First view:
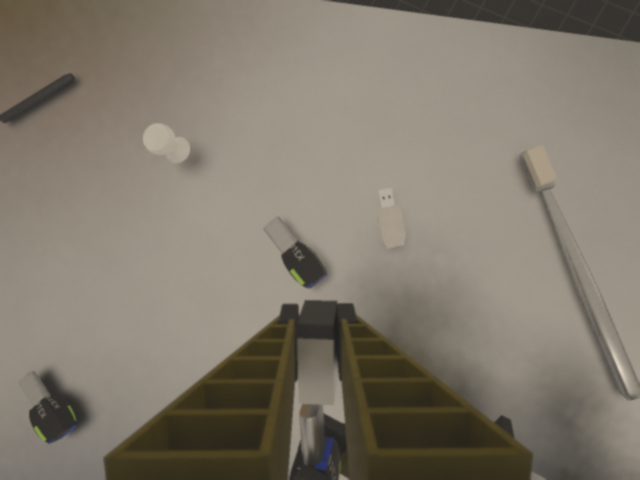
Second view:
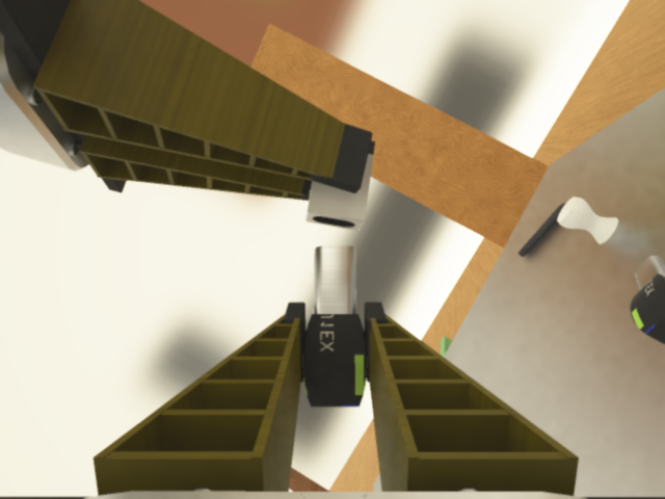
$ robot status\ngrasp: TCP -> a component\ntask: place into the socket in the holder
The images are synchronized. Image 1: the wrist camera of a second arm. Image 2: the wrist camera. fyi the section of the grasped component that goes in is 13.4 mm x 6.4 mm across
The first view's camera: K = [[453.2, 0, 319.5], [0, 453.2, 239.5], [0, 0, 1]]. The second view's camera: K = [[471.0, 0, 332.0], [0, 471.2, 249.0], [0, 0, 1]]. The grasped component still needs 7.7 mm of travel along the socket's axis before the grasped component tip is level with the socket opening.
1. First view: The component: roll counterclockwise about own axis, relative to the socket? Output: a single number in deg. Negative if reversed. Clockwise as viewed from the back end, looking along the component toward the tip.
7

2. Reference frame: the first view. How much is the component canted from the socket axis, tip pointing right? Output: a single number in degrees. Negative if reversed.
-2

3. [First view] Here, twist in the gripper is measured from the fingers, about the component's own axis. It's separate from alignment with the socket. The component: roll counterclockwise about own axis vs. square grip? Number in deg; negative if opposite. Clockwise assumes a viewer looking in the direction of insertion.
0

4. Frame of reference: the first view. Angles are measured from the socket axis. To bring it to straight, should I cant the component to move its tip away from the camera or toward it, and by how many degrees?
Tip away from the camera, 8°

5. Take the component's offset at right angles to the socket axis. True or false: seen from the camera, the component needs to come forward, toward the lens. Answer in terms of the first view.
True

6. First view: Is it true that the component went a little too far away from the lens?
Yes

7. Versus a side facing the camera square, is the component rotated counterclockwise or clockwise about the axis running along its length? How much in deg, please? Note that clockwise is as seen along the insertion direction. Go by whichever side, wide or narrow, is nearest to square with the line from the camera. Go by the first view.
17° counterclockwise

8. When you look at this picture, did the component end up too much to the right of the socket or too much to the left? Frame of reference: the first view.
left

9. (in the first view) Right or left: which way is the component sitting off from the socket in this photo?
left

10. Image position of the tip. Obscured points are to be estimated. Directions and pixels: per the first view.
(310, 404)

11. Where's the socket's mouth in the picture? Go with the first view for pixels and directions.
(319, 388)

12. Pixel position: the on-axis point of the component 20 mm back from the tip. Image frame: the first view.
(313, 447)

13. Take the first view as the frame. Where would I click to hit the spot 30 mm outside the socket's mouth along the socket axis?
(320, 463)

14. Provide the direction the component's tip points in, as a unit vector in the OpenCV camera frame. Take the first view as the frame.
[-0.04, -0.91, -0.41]

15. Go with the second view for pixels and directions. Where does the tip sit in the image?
(334, 248)

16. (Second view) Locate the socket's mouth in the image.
(333, 221)

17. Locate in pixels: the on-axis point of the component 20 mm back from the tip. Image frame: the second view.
(334, 310)

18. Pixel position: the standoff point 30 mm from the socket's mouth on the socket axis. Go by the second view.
(319, 314)

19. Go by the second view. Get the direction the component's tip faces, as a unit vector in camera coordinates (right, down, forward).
[0.00, -0.97, 0.25]

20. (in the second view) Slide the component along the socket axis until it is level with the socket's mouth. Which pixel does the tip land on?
(338, 225)

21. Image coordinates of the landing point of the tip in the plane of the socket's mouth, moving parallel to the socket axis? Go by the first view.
(310, 384)

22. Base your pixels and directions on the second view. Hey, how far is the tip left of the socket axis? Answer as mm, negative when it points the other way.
-1.6

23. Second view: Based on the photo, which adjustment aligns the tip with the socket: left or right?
left
